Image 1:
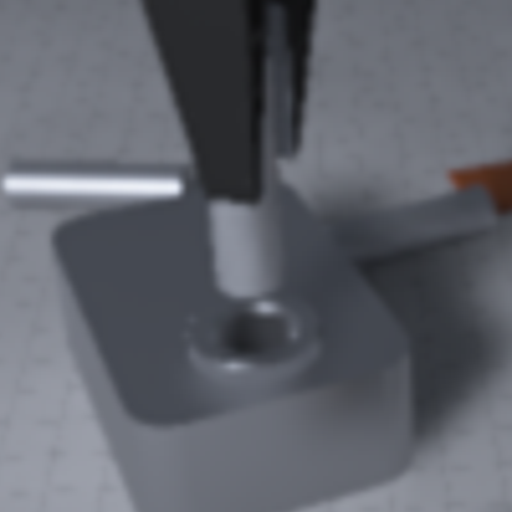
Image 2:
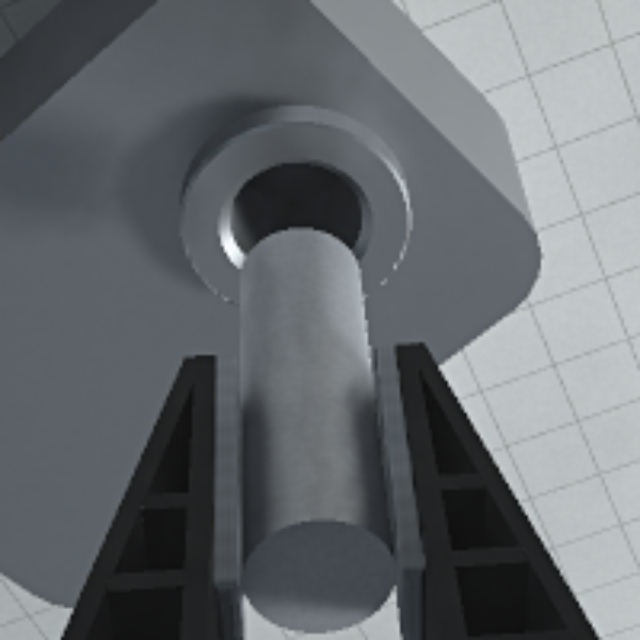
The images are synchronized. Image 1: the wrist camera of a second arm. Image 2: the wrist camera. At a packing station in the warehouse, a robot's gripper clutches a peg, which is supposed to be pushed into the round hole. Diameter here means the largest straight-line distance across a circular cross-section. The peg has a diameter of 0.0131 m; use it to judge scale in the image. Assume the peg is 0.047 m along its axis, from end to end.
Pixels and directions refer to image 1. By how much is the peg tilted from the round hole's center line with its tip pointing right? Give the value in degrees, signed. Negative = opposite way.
0
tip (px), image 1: (251, 278)
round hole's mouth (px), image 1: (254, 327)
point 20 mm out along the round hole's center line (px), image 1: (247, 240)
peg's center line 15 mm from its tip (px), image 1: (245, 211)
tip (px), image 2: (300, 280)
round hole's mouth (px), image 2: (296, 226)
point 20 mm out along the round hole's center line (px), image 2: (302, 325)
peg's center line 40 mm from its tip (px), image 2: (316, 522)
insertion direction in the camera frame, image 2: [-0.11, -0.58, 0.81]
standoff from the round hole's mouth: 1.15 cm
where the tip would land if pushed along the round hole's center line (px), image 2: (296, 225)
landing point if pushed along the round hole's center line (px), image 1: (255, 327)

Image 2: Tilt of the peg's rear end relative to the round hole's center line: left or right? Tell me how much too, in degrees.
0°
